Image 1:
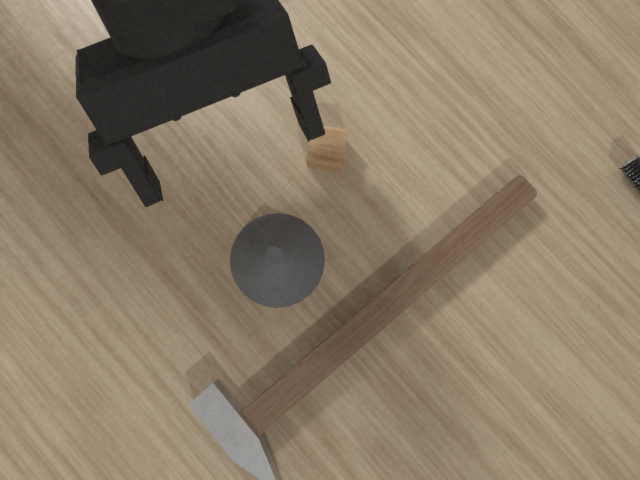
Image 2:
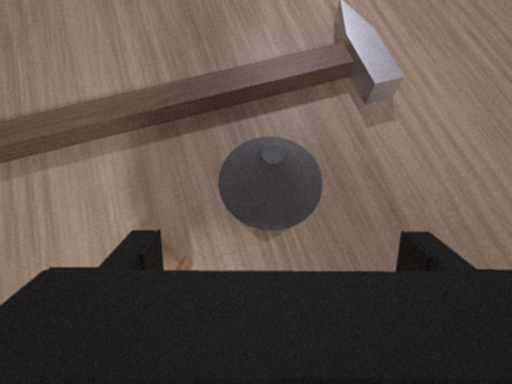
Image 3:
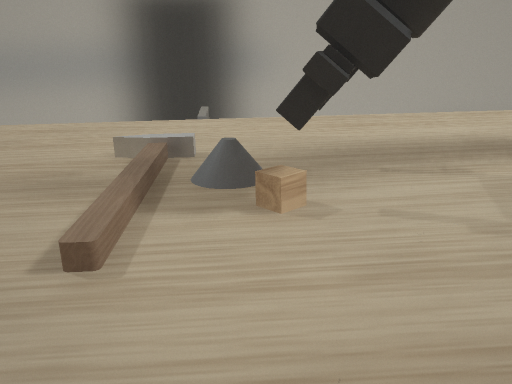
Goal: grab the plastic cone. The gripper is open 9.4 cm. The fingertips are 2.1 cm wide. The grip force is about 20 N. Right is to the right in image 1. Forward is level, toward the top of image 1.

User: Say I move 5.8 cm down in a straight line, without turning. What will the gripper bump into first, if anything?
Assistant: The cube
